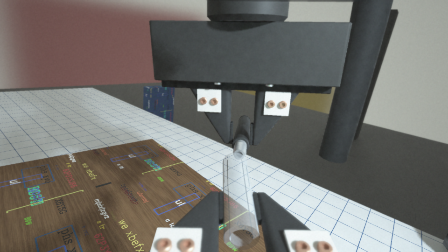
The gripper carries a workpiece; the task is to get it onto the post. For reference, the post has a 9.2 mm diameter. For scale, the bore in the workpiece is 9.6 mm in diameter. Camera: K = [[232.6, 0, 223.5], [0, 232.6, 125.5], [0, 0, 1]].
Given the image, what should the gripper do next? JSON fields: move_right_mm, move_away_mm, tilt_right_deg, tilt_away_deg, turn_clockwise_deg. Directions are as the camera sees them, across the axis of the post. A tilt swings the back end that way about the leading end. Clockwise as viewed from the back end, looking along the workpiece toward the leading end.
{"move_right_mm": 2.0, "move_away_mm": -1.4, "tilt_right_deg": -9, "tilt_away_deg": -12, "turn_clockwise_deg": 0}
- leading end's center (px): (234, 162)
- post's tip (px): (239, 154)
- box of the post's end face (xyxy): [233, 149, 244, 159]
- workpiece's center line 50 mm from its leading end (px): (240, 230)
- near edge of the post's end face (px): (240, 149)
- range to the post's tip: 15.6 cm
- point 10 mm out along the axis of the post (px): (238, 160)
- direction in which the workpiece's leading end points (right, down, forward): [-0.01, -0.43, 0.90]
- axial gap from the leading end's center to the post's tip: 12 mm
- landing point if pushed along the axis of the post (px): (235, 156)
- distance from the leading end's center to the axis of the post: 2 mm
